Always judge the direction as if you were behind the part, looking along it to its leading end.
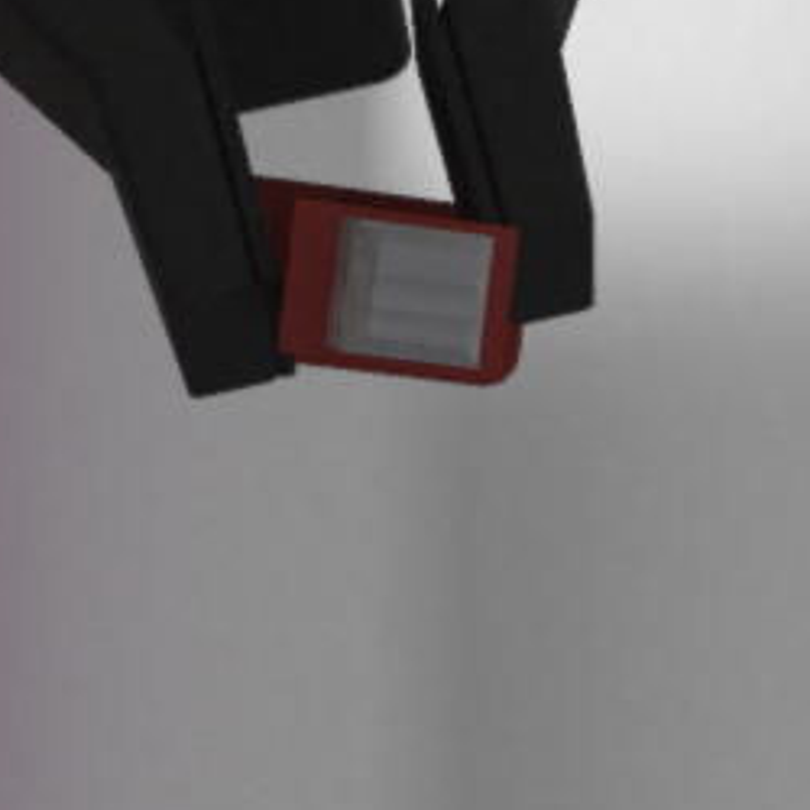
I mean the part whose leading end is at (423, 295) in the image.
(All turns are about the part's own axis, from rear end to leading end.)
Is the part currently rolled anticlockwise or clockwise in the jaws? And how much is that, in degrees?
20° anticlockwise
